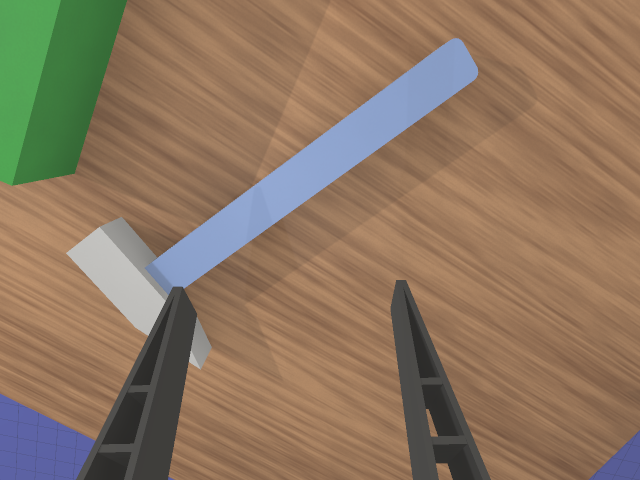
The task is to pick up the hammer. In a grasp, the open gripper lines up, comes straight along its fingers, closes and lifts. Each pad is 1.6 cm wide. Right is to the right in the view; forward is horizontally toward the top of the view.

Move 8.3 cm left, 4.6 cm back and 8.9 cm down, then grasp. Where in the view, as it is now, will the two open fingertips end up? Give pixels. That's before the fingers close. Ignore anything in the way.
(93, 312) and (203, 308)

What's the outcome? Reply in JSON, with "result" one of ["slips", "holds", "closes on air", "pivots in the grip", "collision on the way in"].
{"result": "holds"}
